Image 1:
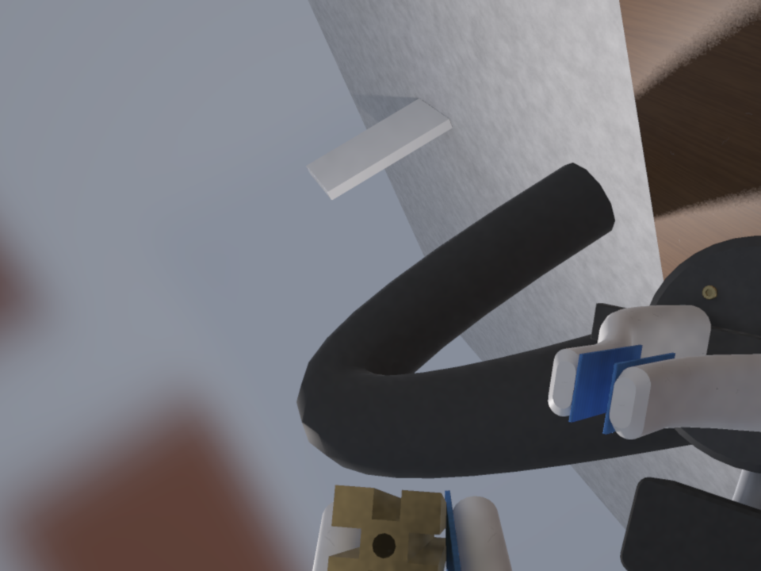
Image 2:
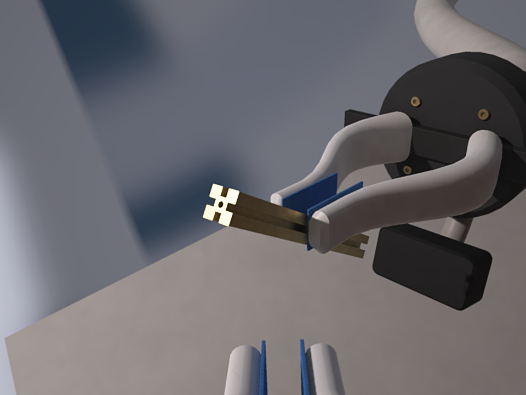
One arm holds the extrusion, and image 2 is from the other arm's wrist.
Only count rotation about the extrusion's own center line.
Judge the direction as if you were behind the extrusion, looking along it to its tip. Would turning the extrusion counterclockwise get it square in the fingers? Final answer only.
Yes
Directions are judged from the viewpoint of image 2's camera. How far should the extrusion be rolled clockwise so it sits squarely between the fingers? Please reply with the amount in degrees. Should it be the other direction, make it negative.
6
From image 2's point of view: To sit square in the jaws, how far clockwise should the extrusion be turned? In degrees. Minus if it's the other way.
6
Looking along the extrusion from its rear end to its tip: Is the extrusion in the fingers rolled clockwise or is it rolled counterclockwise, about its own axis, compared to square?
Clockwise
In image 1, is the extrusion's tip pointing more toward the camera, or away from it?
Away
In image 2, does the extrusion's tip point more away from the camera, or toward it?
Toward
